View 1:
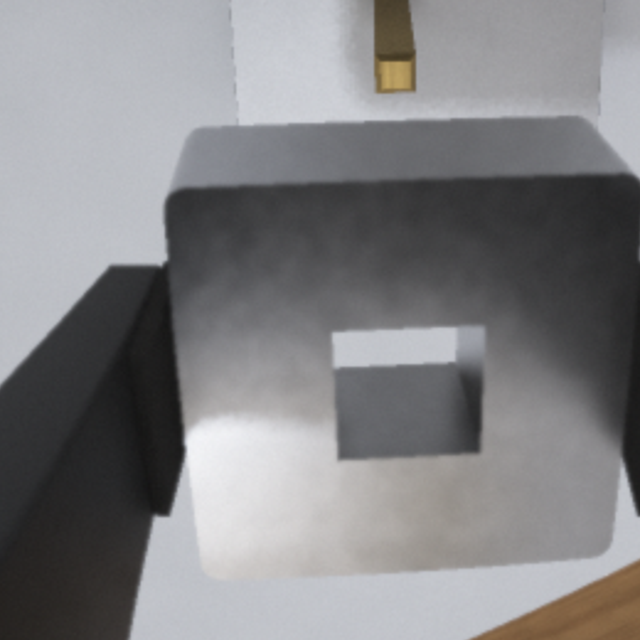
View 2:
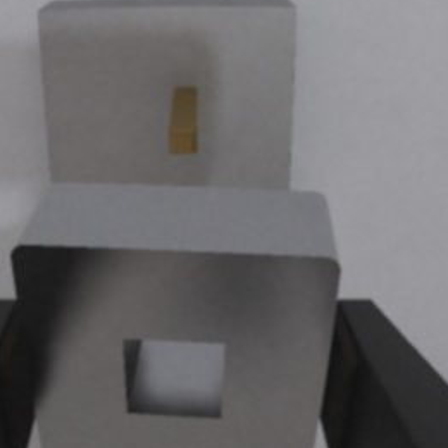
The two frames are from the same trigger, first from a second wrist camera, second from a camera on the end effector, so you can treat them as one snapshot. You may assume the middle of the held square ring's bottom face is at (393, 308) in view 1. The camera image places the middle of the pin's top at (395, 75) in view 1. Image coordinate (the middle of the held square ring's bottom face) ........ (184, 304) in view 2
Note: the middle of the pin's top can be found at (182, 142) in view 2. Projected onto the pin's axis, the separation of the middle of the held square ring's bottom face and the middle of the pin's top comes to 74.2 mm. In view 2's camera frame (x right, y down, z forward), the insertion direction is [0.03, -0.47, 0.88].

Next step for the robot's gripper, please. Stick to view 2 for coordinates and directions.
Swing the held square ring's tail end 3 degrees right and 4 degrees to the near side, pivoting on its leading end. Then push it straight on.

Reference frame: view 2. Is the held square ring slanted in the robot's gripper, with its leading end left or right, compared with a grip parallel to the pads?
right
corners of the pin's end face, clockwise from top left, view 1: (380, 61), (409, 60), (410, 88), (381, 89)
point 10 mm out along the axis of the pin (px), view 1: (396, 95)
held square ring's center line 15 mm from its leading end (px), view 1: (407, 384)
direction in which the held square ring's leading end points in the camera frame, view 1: [-0.09, -0.36, 0.93]
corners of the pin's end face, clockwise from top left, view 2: (173, 133), (192, 133), (192, 151), (173, 151)
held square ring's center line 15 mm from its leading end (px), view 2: (174, 371)
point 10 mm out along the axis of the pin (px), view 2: (182, 156)
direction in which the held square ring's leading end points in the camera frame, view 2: [0.09, -0.53, 0.84]
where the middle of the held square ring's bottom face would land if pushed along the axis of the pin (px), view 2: (190, 141)
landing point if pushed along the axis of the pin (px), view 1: (384, 76)

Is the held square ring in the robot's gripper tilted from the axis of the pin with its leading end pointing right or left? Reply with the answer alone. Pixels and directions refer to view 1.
left

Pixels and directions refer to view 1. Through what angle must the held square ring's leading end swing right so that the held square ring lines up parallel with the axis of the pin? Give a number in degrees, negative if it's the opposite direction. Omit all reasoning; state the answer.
4
